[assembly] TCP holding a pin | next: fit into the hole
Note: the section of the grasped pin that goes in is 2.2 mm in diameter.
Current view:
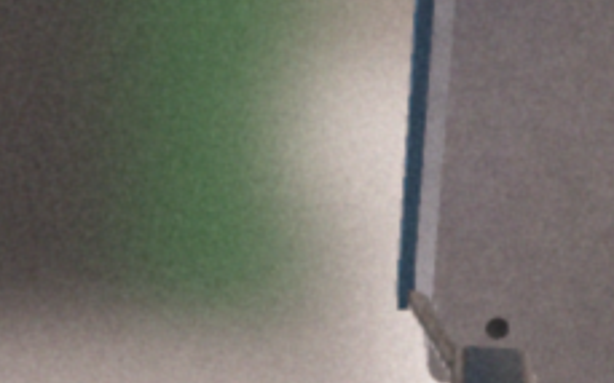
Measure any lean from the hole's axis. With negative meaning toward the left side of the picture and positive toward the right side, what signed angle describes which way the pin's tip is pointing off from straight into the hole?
-10.4°

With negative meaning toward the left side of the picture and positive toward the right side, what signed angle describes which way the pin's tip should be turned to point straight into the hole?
+10.4°

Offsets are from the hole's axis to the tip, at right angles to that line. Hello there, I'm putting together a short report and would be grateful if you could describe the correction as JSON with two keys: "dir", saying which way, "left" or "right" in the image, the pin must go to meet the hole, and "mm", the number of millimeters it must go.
{"dir": "right", "mm": 8.4}

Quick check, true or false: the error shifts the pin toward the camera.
True
